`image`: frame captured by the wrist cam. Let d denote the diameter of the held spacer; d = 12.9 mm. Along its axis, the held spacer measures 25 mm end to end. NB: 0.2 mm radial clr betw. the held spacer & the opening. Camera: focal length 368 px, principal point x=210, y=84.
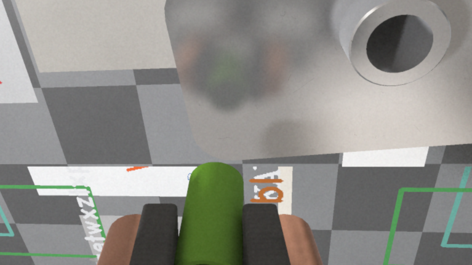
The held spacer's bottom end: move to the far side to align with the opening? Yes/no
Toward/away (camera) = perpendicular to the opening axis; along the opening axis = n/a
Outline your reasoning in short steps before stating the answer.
Tip at x=216, y=182, opening at x=399, y=44
Gap along the axis ≈ 10.3 mm
Pushed straight in, it lands at x=219, y=154
Its miss has a component of 72.3 px to the far side
Scale that way ≈ 3.58 px/mm
Offset = 72.3 / 3.58 = 20.2 mm
Answer: No
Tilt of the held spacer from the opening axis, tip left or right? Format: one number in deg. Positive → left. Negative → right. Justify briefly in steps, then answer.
Tip at x=216, y=182
20 mm back along its center line: x=208, y=258
If it were straight, that would be at x=207, y=257
The difference has a component of 0.4 px right
At about 5.02 px/mm, that's 0.4 / 5.02 = 0.1 mm
Its tail end leans asin(0.1 / 20) = 0° that way
Answer: 0
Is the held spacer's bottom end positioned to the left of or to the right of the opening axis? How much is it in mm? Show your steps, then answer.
Tip at x=216, y=182, opening at x=399, y=44
Gap along the axis ≈ 10.3 mm
Pushed straight in, it lands at x=219, y=154
Its miss has a component of 196.9 px left
Scale that way ≈ 4.33 px/mm
Offset = 196.9 / 4.33 = 45.5 mm
Answer: Left, 45.5 mm
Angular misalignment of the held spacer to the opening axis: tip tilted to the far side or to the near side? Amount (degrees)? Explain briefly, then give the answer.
If it were straight, the held spacer would be seen about 44° from end-on
It's seen about 45° from end-on
Its tail end leans 45 - 44 = 1° to the far side, so its tip points to the near side
Answer: Near side, 1°
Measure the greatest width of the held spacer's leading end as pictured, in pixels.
54 px
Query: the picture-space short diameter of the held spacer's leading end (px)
40 px
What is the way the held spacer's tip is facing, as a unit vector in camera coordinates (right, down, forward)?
[0.09, -0.49, 0.87]
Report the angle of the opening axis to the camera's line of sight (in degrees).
30°
